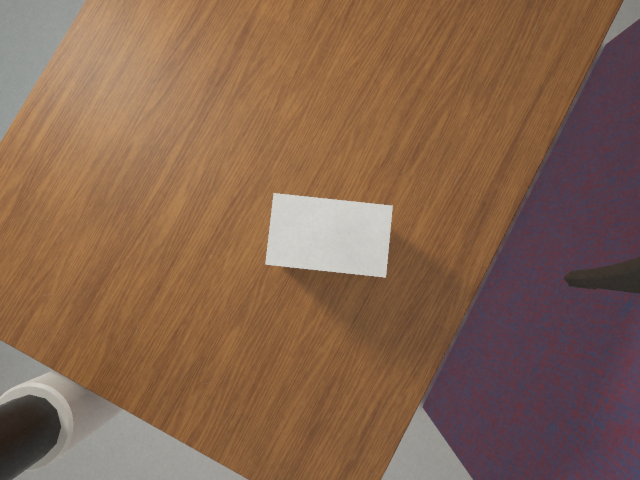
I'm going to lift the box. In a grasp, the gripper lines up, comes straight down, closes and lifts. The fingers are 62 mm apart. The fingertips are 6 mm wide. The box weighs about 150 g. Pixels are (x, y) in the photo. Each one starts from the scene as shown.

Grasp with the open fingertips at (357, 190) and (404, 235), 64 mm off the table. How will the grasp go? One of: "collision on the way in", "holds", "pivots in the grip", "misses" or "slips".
slips

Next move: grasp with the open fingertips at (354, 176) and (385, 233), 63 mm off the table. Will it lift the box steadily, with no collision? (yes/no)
no
